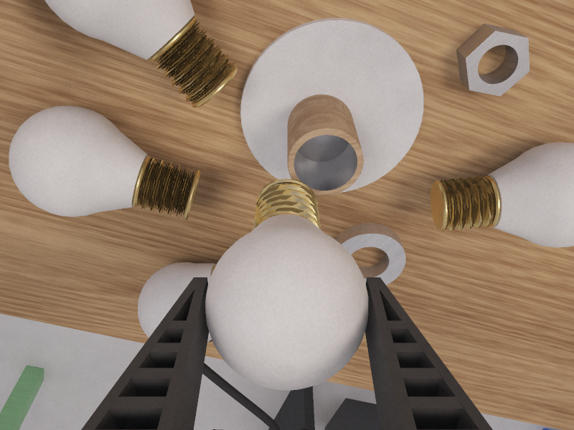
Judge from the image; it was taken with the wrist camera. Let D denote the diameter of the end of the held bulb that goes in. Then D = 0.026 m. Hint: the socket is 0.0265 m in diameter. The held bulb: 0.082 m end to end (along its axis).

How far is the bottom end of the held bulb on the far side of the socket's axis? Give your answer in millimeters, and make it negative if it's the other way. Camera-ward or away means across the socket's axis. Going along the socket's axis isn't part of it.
+11.8
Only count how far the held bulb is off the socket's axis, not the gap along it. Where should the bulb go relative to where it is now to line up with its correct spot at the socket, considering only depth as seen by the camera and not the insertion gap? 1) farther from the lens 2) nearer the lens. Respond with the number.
2
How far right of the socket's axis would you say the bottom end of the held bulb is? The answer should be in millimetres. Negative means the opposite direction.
-17.1
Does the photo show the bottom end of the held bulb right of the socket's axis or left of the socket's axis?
left
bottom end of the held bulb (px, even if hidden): [287, 203]
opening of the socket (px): [325, 163]
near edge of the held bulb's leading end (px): [284, 179]
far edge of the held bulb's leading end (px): [289, 226]
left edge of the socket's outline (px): [293, 166]
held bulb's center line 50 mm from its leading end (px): [286, 288]
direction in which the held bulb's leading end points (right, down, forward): [0.00, -0.58, 0.82]
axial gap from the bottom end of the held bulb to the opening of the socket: 10.1 mm
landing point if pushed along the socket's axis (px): [287, 190]
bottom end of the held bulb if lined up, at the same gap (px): [327, 176]
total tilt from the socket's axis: 0.1°
